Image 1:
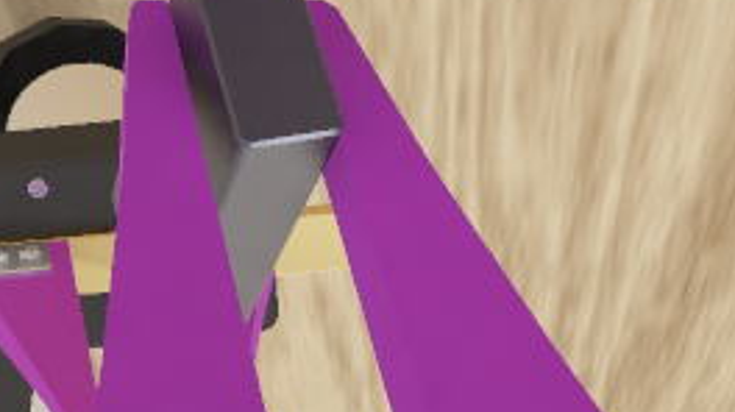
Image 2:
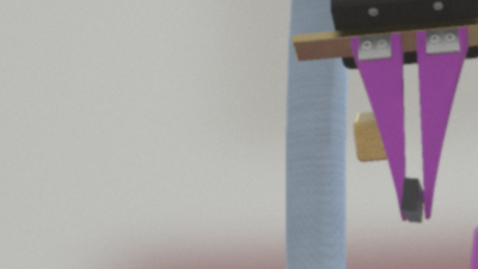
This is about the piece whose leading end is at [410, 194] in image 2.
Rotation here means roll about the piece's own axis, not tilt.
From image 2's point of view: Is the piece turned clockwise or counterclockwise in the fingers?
Clockwise
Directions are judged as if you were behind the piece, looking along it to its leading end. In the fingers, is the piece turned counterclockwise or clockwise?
Counterclockwise
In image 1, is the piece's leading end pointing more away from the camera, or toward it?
Away
